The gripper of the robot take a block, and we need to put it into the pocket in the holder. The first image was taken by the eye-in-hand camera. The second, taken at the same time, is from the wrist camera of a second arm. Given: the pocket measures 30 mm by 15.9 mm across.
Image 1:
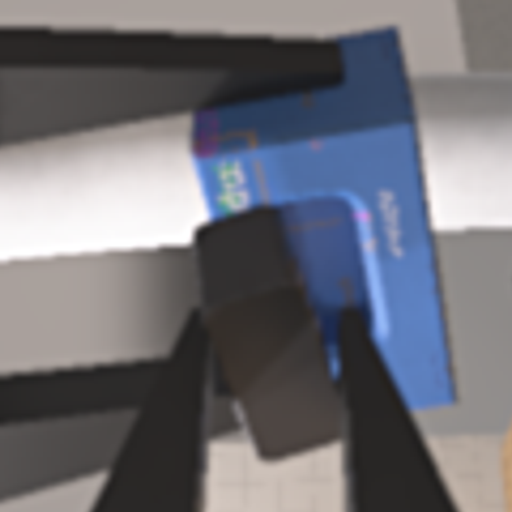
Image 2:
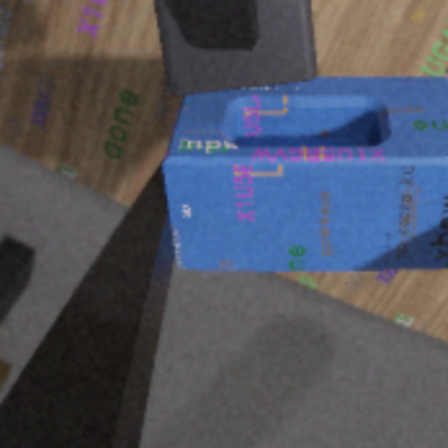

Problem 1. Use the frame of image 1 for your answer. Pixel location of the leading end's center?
(260, 290)
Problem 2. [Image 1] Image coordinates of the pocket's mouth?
(316, 282)
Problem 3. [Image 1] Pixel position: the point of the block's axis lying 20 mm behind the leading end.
(278, 373)
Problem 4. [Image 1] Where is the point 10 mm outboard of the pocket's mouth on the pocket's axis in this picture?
(319, 324)
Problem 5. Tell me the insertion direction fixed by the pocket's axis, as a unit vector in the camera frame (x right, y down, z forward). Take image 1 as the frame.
[0.01, -0.58, 0.82]
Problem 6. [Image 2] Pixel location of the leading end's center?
(243, 76)
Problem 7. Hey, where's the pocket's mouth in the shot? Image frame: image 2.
(306, 120)
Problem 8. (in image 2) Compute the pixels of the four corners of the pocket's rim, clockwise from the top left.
(236, 100), (378, 100), (383, 142), (228, 142)
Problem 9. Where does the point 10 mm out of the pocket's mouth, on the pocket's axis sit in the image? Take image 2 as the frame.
(306, 77)
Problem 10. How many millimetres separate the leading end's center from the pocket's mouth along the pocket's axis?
14.1 mm
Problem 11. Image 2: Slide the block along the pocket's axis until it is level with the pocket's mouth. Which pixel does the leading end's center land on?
(247, 138)
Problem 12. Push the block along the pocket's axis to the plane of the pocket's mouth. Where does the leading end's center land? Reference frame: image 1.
(259, 231)
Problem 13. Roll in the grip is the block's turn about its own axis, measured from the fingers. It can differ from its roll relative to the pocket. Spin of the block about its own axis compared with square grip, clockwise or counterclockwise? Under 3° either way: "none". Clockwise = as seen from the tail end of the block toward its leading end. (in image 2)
Counterclockwise
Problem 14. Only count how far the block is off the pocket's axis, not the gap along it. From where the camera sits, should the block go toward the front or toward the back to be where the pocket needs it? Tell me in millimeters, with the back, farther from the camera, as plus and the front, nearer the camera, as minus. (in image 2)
+6.0 mm
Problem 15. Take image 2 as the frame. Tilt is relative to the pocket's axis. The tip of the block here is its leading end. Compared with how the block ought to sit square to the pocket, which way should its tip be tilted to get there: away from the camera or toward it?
Away from the camera
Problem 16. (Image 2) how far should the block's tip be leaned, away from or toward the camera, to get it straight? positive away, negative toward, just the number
+8°
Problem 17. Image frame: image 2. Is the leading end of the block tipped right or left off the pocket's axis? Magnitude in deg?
Right, 5°
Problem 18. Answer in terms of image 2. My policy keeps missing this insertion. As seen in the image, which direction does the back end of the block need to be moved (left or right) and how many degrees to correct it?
Right, 5 degrees
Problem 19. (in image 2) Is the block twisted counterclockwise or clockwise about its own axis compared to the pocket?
Counterclockwise
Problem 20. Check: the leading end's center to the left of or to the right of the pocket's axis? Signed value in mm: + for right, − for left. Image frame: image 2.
-11.9
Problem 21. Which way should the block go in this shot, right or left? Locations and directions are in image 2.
It should go right.
